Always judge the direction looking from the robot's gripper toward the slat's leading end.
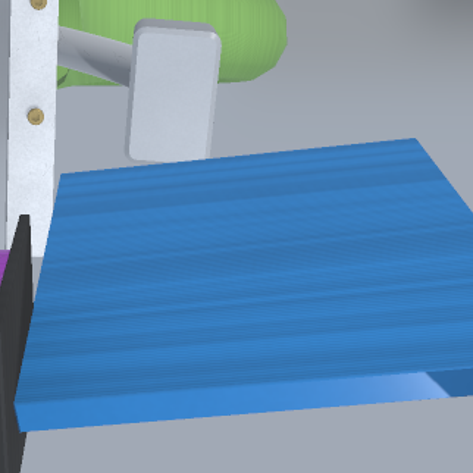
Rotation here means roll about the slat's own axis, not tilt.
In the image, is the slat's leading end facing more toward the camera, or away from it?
away
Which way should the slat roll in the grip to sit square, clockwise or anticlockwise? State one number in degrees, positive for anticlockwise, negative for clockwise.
-7
